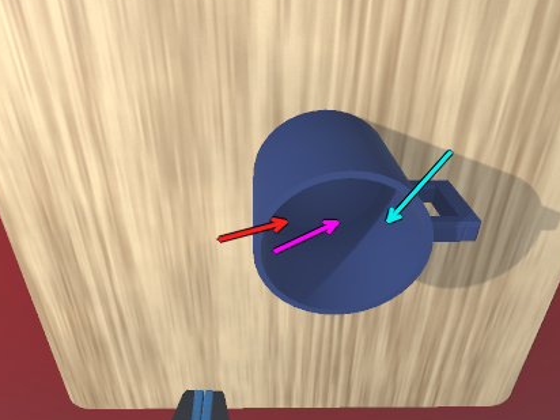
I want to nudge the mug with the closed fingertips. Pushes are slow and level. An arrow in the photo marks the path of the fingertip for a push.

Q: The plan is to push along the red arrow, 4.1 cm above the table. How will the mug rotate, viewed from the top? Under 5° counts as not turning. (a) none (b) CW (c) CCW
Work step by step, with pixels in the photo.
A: The push goes from [220, 239] to [285, 222].
In the photo, it goes mostly right.
The center of mass is at [338, 200]. Projected to the push's height, it's at [341, 210].
The push's line passes through the center of mass.
Pushing right, through the center of mass, slides it with almost no turn.
Answer: a
